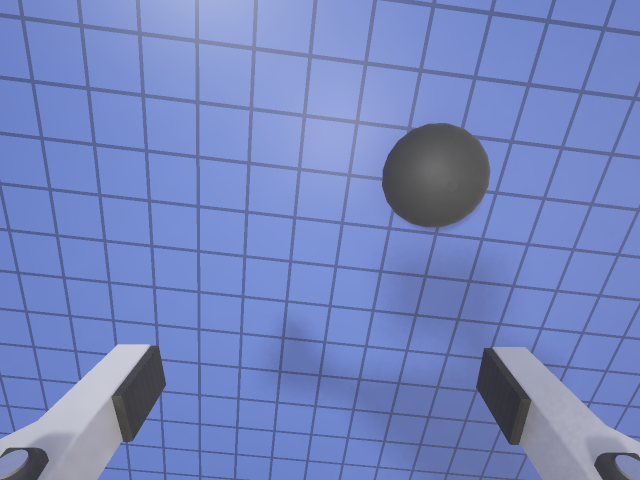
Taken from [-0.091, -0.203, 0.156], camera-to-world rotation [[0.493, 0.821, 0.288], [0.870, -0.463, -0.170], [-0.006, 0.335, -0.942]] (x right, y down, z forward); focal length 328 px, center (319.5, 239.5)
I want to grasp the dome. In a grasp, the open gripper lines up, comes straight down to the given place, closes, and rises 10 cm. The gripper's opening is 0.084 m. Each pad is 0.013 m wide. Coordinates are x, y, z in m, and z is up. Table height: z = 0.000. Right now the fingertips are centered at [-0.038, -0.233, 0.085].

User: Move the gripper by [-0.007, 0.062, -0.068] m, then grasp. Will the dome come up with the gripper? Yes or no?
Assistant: No

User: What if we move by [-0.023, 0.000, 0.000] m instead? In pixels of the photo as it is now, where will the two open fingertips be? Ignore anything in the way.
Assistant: [103, 297] and [445, 299]

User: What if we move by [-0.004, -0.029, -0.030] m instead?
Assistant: [131, 330] and [362, 332]

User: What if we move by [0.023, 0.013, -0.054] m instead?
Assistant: [277, 305] and [470, 306]
